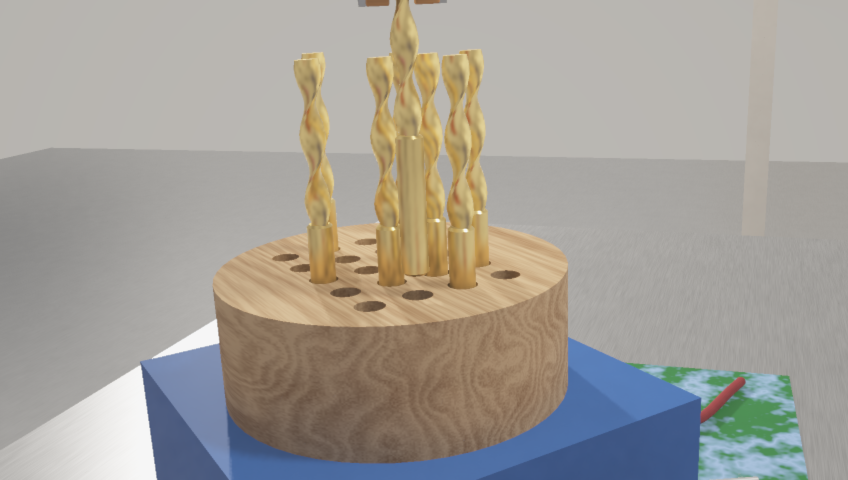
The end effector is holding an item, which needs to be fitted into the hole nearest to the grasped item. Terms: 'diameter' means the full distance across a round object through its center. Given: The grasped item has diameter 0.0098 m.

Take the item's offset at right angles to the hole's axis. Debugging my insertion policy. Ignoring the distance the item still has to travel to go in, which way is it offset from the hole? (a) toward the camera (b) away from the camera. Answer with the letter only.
b

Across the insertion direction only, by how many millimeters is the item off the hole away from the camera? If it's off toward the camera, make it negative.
+2.3 mm
